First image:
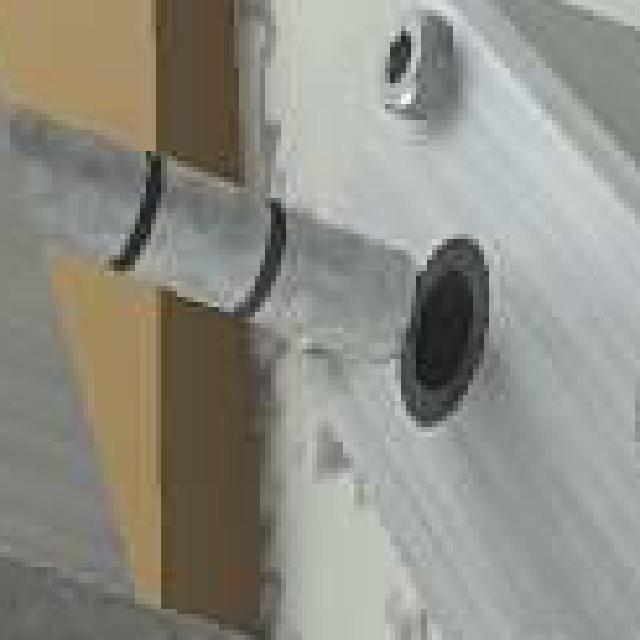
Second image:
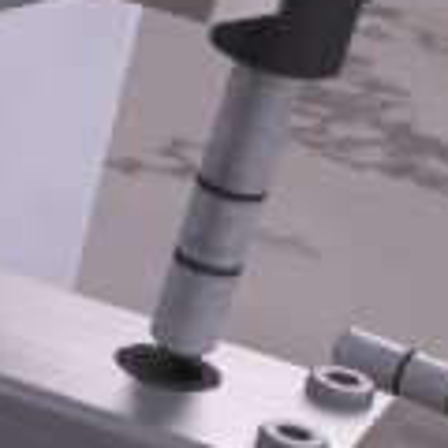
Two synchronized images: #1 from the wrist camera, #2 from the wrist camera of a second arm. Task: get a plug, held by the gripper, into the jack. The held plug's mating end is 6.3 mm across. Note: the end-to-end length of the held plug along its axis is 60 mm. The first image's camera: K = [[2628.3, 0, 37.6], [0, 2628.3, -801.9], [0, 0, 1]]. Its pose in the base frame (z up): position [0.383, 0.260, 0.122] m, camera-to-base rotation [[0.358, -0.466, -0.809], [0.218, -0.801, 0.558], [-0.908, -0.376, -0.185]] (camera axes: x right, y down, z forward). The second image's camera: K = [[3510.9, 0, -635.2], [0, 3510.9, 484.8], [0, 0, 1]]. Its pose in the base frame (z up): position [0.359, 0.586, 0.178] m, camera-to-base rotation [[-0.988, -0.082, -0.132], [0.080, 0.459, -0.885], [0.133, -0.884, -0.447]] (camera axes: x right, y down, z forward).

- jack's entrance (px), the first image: [443, 329]
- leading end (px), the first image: [405, 314]
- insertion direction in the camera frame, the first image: [0.91, 0.38, 0.18]
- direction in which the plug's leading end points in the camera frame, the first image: [0.91, 0.39, 0.13]
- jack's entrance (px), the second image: [168, 367]
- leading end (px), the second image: [179, 347]
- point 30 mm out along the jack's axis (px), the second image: [246, 67]
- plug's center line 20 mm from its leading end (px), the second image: [242, 153]
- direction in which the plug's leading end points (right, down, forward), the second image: [-0.17, 0.86, 0.48]
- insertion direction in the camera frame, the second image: [-0.13, 0.88, 0.45]
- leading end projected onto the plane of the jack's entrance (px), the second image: [173, 369]
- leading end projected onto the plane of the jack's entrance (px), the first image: [440, 326]
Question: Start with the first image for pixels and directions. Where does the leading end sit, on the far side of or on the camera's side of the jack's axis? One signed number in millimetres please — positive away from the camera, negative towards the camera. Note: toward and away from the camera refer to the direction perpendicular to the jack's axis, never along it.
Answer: +1
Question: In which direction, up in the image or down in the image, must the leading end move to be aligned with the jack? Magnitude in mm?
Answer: 0 mm
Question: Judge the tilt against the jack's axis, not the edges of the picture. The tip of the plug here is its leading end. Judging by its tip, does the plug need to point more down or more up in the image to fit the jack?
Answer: up
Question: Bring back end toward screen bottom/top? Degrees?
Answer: Toward screen bottom, 2°
